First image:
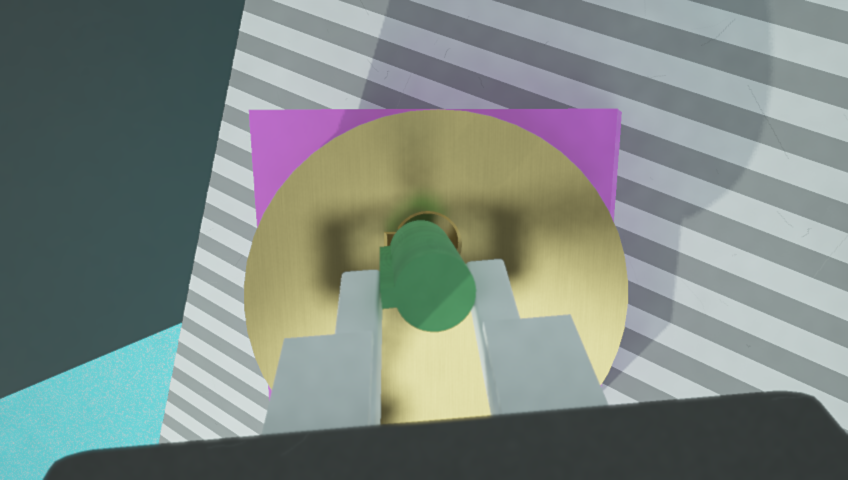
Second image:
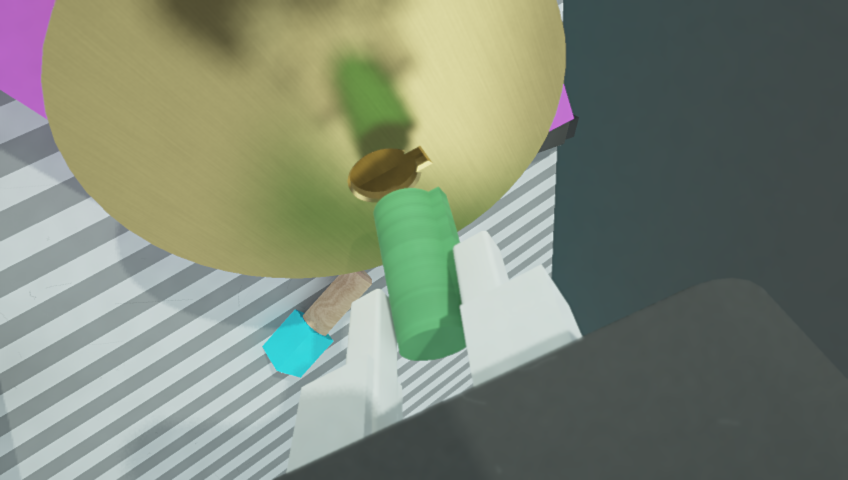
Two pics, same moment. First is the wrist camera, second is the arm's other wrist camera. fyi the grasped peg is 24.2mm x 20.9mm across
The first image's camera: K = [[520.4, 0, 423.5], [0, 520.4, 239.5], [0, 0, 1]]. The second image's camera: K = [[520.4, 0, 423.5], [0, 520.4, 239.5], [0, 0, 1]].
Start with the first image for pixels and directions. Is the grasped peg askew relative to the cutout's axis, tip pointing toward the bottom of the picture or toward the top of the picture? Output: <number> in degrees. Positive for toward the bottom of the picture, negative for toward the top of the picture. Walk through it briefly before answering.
Tip at (420, 250)
30 mm back along its center line: (428, 274)
If it were straight, that would be at (422, 274)
The difference has a component of 0.2 px toward the bottom of the picture
At about 3.39 px/mm, that's 0.2 / 3.39 = 0.1 mm
Its tail end leans asin(0.1 / 30) = 0° that way
Final answer: 0

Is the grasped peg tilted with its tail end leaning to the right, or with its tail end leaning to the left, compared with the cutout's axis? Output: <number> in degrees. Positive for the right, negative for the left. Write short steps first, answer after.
Tip at (420, 250)
30 mm back along its center line: (428, 274)
If it were straight, that would be at (422, 274)
The difference has a component of 6.6 px to the right
At about 3.51 px/mm, that's 6.6 / 3.51 = 1.9 mm
Its tail end leans asin(1.9 / 30) = 4° that way, so its tip points to the left
Final answer: 4

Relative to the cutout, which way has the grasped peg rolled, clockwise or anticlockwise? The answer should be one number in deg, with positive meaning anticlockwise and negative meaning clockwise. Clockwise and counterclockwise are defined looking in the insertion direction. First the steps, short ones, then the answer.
Across its tip, its midline runs from (384, 254) to (455, 247)
Matched to the cutout, that would run from (384, 251) to (455, 249)
So it's rolled about 4° anticlockwise
Final answer: 4

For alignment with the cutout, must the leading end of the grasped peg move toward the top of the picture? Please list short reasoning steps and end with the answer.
Tip at (420, 250), cutout at (427, 245)
Gap along the axis ≈ 15.7 mm
Pushed straight in, it lands at (419, 240)
Its miss has a component of 4.3 px toward the top of the picture
Scale that way ≈ 2.63 px/mm
Offset = 4.3 / 2.63 = 1.6 mm
Final answer: No

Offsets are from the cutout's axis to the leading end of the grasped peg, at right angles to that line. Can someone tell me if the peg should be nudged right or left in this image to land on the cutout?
It should be nudged right.

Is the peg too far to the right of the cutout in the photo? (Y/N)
N
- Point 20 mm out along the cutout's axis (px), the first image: (429, 258)
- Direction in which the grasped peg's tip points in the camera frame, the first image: [-0.09, -0.21, 0.97]
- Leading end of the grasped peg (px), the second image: (405, 209)
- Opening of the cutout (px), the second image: (385, 176)
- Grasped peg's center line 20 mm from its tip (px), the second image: (417, 260)
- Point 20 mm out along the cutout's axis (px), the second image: (398, 221)
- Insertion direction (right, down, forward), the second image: [-0.25, -0.78, 0.58]
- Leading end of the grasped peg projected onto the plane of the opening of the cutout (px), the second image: (394, 175)
